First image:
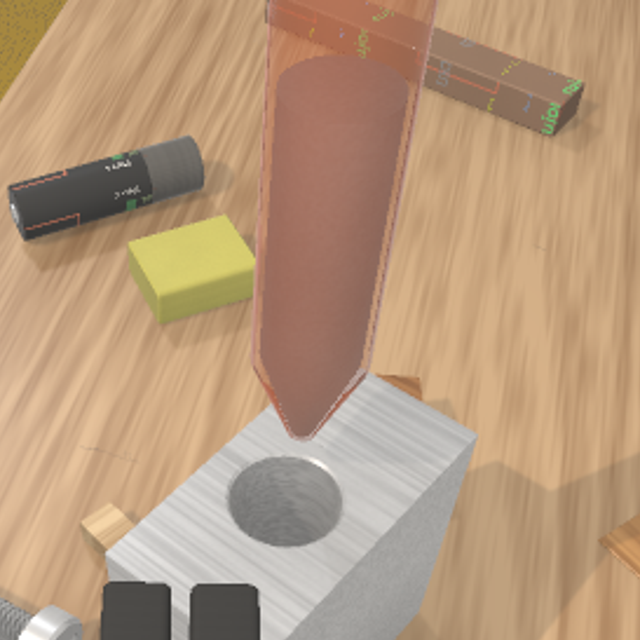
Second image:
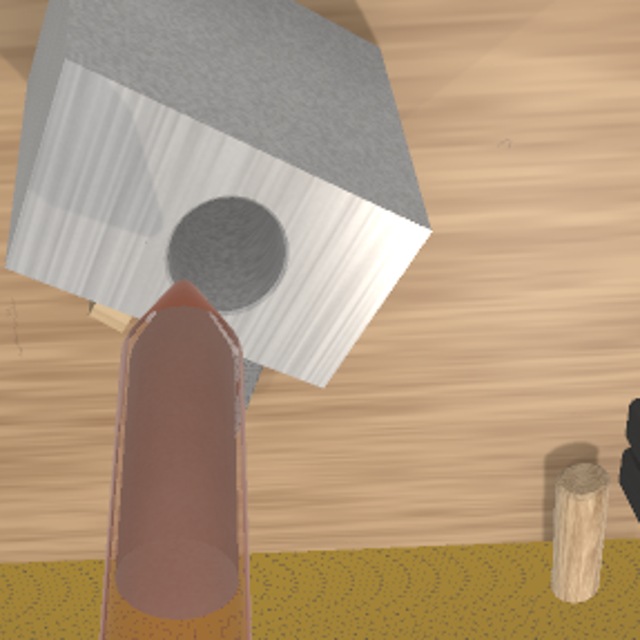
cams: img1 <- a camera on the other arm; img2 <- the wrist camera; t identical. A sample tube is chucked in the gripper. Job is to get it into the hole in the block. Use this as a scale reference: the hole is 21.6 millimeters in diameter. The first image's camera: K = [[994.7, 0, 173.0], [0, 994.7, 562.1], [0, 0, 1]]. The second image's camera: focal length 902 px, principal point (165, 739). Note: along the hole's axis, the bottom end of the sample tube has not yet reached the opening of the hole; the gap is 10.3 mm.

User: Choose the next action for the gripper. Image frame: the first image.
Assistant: Tilt the sample tube's back end 2.3° nearer to the camera, pivoting on its tip. Shift the sample tube 1.6 mm to the left and 8.0 mm nearer to the camera. Then push it straight in.
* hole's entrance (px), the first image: (285, 498)
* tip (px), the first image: (301, 431)
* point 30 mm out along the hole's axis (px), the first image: (296, 387)
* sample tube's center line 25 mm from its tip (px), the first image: (313, 326)
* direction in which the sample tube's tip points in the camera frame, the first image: [0.02, 0.59, 0.81]
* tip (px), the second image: (183, 293)
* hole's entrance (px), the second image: (226, 259)
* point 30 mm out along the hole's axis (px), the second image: (235, 367)
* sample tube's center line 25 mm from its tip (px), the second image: (181, 388)
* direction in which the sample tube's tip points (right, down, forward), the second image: [0.02, -0.86, 0.50]
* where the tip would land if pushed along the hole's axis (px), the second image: (181, 259)
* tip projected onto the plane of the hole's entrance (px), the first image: (297, 466)
